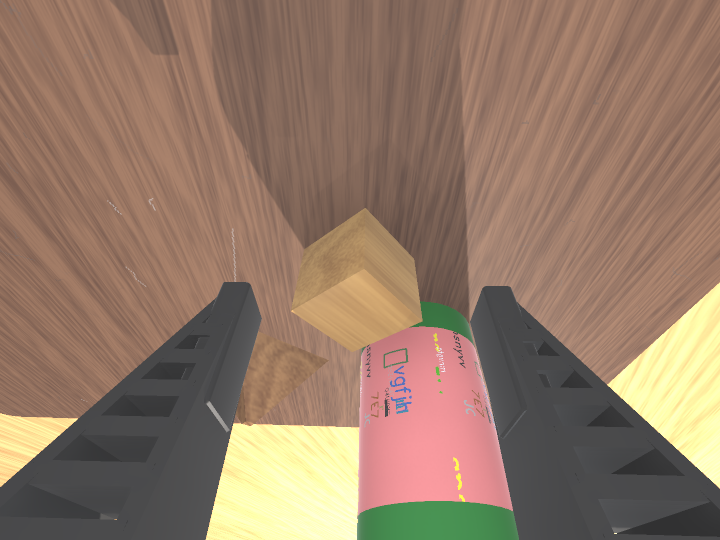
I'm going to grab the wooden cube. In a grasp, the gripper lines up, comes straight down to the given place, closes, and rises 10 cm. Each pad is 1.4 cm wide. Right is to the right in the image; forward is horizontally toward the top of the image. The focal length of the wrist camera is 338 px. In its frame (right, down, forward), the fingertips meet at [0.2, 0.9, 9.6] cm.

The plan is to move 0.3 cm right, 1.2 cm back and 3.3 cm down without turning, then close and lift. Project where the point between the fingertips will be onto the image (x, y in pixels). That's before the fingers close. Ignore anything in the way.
[373, 256]

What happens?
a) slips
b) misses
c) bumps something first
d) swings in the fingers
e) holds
e

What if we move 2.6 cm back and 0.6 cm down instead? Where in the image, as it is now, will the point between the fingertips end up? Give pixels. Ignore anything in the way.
[364, 339]

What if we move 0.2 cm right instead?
[374, 303]
